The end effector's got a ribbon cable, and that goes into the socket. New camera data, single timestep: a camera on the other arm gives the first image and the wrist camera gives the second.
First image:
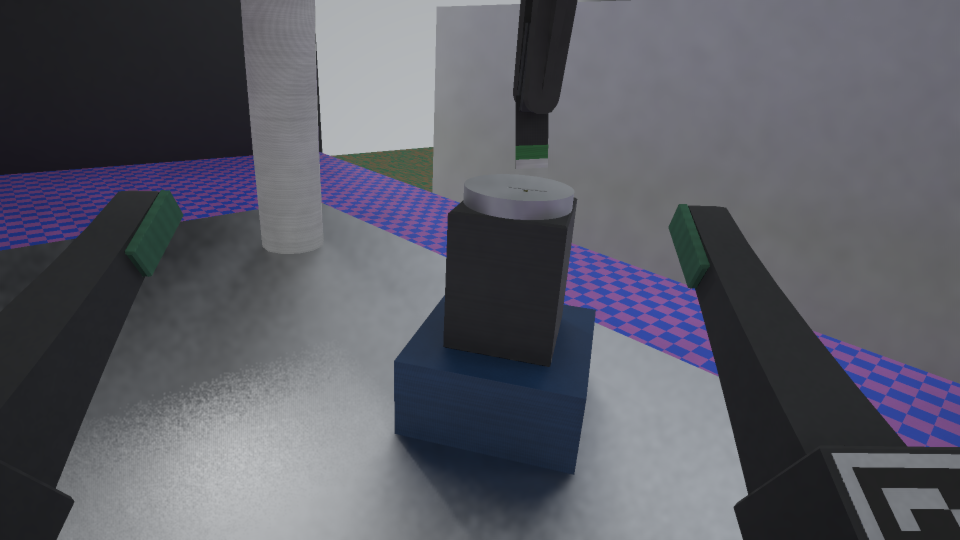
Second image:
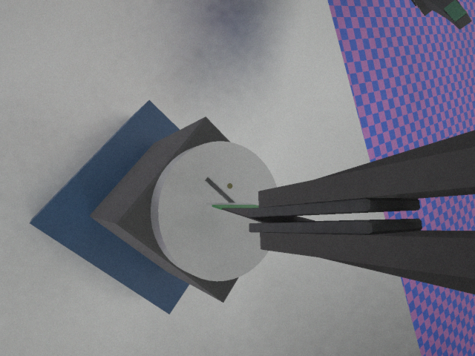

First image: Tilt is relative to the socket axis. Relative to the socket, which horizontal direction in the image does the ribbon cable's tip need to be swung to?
Left
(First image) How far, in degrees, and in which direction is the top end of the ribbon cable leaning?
5° to the left
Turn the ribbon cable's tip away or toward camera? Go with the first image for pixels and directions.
away
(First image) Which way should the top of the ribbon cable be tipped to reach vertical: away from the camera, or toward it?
toward
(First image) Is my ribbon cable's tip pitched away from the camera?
No.
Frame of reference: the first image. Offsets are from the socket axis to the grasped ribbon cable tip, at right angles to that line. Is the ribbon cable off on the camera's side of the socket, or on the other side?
the other side
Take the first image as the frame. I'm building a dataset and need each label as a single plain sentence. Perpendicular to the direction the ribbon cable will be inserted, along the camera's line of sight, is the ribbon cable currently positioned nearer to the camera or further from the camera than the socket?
It is positioned further from the camera.
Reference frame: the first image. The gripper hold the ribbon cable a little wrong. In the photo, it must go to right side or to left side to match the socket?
Left side
